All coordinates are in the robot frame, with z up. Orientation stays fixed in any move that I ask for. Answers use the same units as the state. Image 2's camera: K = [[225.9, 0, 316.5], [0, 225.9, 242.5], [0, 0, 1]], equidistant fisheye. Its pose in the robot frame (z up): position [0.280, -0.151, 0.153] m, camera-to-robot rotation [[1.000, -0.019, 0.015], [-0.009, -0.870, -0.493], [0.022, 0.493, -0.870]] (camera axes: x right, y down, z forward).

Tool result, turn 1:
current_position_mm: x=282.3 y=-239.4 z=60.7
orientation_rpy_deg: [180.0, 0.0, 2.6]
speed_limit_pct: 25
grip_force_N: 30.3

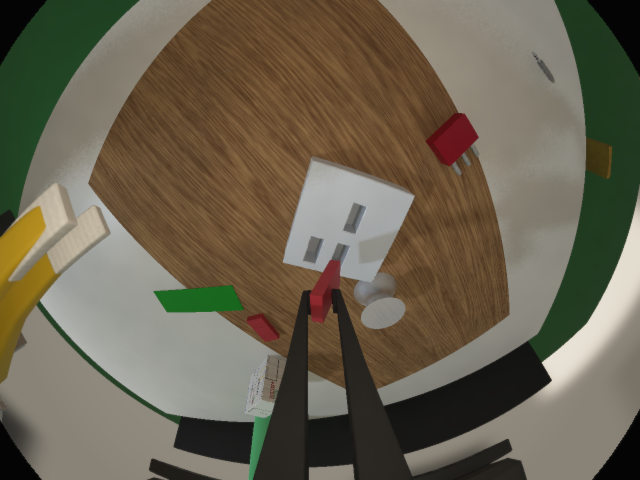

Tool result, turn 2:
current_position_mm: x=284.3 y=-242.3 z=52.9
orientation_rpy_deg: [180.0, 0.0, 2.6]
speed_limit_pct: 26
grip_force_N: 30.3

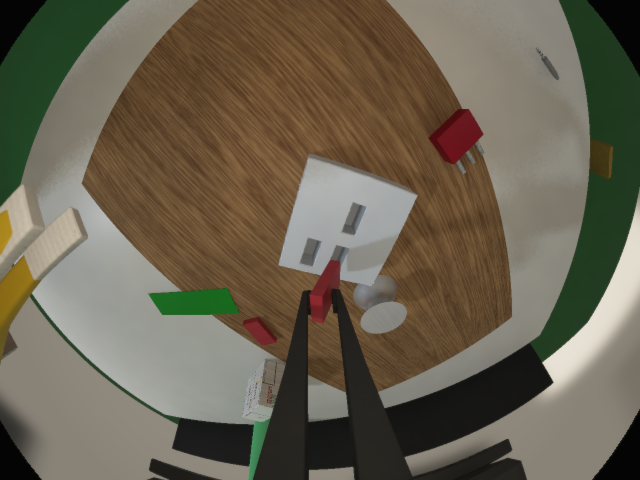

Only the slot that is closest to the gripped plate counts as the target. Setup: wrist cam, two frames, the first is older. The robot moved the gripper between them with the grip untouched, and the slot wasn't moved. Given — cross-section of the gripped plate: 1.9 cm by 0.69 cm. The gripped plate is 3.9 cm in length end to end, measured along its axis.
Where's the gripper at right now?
x=284.3 y=-242.3 z=52.9
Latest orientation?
[180.0, 0.0, 2.6]
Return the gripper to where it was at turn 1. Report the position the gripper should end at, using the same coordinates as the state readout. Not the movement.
x=282.3 y=-239.4 z=60.7
